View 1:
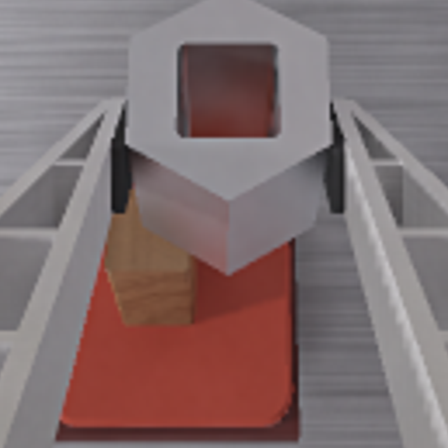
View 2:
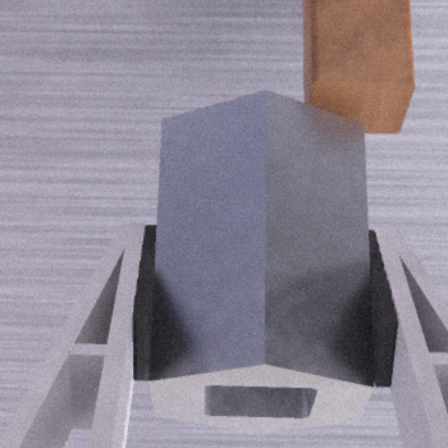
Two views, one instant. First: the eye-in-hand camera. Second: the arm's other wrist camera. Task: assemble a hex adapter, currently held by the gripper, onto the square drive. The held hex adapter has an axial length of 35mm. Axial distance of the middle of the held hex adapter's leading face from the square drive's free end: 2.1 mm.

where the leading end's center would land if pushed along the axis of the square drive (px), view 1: (228, 185)
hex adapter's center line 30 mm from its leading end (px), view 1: (228, 104)
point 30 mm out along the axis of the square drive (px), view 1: (134, 158)
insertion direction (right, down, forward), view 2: [0.03, -0.92, 0.40]

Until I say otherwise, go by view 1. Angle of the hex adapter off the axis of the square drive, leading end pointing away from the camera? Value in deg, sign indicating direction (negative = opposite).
1

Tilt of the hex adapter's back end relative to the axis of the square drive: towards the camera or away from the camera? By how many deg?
towards, 1°
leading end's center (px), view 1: (228, 180)

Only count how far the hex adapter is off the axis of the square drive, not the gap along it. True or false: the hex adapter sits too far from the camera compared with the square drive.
True

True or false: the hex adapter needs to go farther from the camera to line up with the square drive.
False
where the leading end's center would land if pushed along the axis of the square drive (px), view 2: (260, 133)

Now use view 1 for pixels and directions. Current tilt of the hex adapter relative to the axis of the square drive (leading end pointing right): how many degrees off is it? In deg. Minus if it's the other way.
0
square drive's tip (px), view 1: (148, 229)
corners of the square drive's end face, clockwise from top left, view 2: (312, 81), (416, 83), (399, 134), (303, 132)
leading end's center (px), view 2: (260, 147)

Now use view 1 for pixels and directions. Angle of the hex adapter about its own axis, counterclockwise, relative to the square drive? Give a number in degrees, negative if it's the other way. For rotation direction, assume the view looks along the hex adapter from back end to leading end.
0
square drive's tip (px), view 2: (357, 108)

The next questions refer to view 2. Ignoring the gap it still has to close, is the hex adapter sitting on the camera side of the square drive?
No

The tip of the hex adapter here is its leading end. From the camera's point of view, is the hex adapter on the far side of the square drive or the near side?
The far side
